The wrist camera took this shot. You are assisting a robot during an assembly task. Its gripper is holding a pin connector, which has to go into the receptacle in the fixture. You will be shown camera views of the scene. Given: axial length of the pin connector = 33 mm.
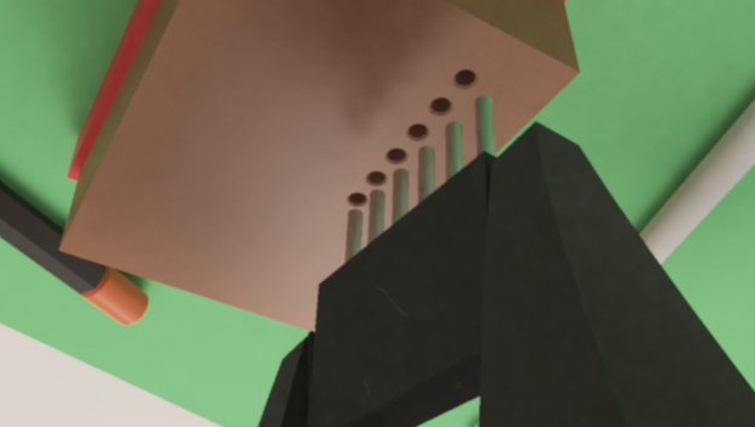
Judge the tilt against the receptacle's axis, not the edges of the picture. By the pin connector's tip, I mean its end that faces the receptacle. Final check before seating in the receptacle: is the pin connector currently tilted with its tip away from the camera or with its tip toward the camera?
It is tilted with its tip 3° toward the camera.

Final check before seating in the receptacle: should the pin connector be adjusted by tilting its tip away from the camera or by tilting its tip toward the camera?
It should be adjusted by tilting its tip 3° away from the camera.

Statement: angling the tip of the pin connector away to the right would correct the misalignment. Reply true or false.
false

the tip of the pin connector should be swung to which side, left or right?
left

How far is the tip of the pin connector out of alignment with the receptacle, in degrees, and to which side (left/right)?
3 degrees, right

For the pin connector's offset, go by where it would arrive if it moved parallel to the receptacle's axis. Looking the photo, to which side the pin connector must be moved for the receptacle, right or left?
Left

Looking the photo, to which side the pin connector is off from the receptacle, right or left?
Right

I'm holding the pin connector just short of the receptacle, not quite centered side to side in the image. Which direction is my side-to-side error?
Rightward.

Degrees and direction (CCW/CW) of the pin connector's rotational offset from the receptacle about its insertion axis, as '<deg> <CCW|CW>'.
3 CW

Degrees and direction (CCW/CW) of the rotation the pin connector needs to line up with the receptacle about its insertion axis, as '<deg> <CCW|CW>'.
3 CCW

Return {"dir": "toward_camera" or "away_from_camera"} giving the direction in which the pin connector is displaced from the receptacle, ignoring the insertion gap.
{"dir": "toward_camera"}

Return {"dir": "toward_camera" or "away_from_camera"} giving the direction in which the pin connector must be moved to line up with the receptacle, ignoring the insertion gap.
{"dir": "away_from_camera"}

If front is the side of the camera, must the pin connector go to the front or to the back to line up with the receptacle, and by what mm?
To the back, 4.8 mm.
